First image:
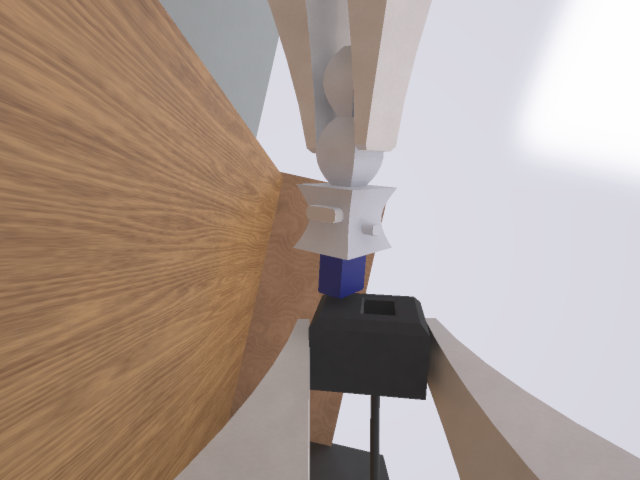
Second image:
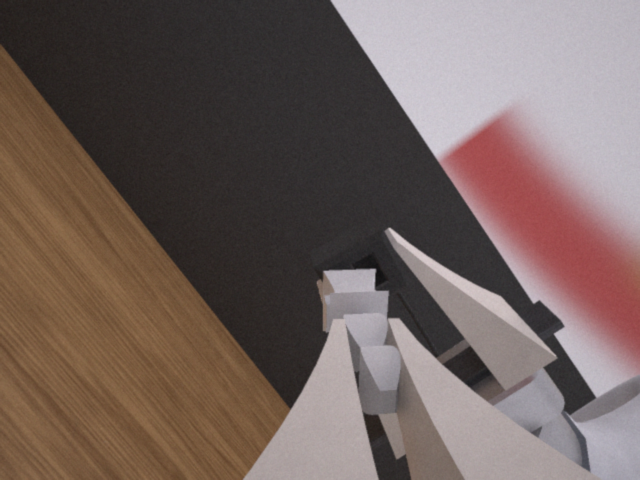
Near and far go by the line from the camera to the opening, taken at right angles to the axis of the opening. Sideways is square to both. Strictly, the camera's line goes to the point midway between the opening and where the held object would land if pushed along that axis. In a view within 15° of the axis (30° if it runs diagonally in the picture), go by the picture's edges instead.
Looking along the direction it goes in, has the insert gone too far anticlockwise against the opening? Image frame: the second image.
No
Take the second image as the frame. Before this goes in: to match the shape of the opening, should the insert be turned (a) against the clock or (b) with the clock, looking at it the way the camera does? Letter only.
a
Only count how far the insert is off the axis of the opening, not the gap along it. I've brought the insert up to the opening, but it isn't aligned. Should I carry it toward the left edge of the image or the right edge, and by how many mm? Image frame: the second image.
The right edge, 10.9 mm
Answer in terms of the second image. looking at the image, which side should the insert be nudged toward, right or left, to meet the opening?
right
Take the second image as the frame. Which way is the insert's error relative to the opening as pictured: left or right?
Left
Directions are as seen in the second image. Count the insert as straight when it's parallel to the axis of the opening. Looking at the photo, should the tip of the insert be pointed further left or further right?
It should be pointed further right.
